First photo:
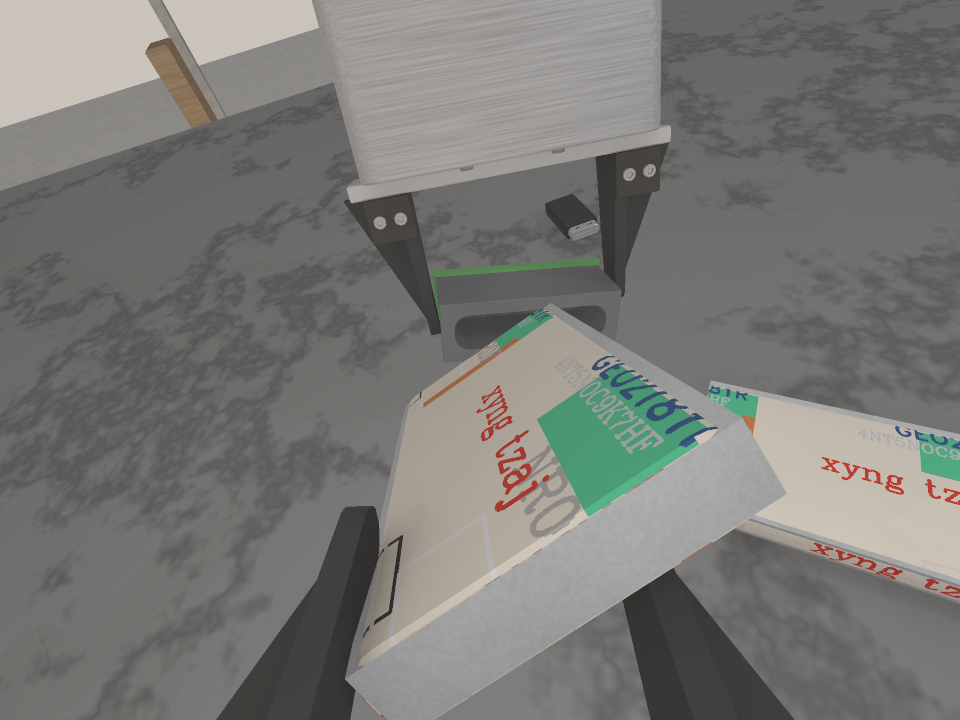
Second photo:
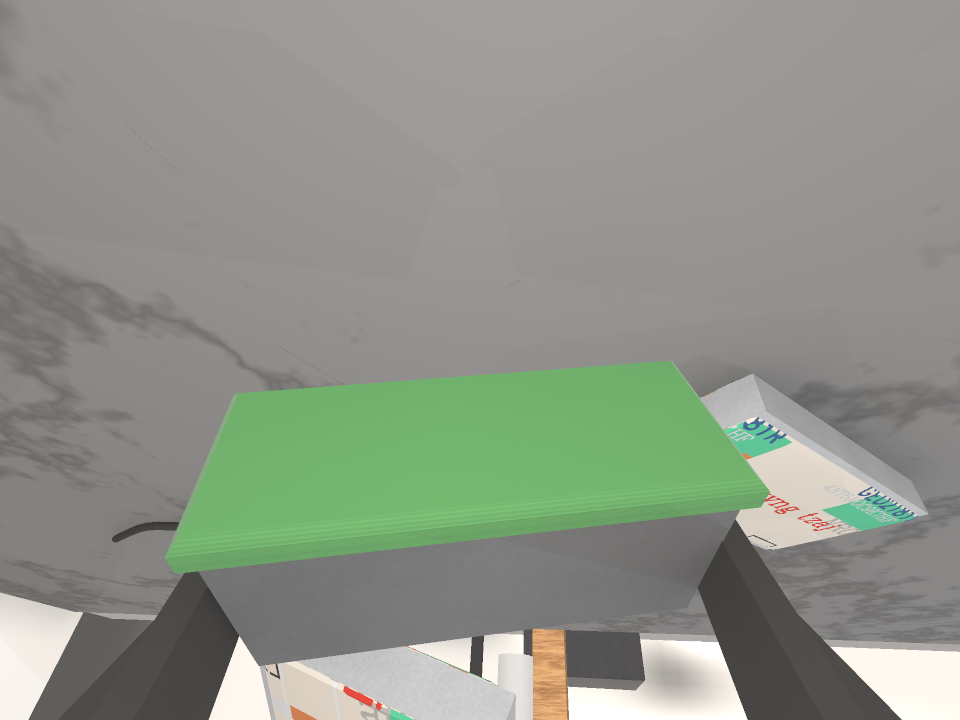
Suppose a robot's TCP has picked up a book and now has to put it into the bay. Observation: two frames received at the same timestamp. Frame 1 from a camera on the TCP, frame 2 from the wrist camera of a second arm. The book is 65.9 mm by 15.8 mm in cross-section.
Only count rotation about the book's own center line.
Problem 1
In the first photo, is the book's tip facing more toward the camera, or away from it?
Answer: away

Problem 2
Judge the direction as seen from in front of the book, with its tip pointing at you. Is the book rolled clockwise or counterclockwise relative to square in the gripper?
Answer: clockwise

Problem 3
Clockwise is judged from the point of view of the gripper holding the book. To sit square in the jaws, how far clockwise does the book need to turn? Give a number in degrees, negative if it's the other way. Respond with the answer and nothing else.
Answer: 33

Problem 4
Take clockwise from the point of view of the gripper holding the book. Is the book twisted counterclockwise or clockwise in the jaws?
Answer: counterclockwise
